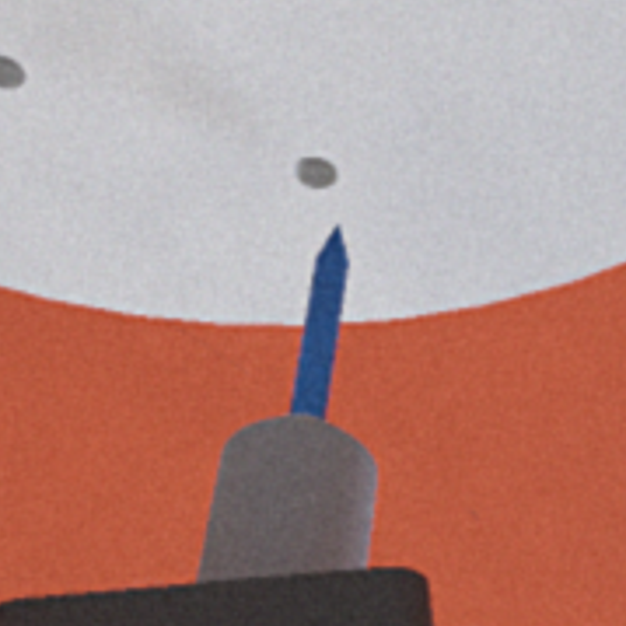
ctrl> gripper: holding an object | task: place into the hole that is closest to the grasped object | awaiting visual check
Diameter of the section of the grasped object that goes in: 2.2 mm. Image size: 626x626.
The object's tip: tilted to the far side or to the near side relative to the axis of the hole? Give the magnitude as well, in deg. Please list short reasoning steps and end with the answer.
Tip at [337, 226]
20 mm back along its center line: [300, 460]
If it were straight, that would be at [285, 479]
The difference has a component of 19.9 px to the near side
At about 9.37 px/mm, that's 19.9 / 9.37 = 2.1 mm
Its tail end leans asin(2.1 / 20) = 6° that way, so its tip points to the far side
Answer: 6° to the far side

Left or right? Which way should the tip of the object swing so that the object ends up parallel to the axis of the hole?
right

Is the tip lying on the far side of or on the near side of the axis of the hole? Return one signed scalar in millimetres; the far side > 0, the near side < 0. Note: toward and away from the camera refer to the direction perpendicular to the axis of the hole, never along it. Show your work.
Tip at [337, 226], hole at [315, 172]
Gap along the axis ≈ 3.3 mm
Pushed straight in, it lands at [345, 189]
Its miss has a component of 10.3 px to the far side
Scale that way ≈ 10.4 px/mm
Offset = 10.3 / 10.4 = 1.0 mm
Answer: 1.0

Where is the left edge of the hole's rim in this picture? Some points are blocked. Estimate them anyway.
[293, 168]

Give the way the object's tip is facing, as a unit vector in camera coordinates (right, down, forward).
[0.15, -0.76, 0.63]

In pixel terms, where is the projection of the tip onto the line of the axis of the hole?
[307, 209]
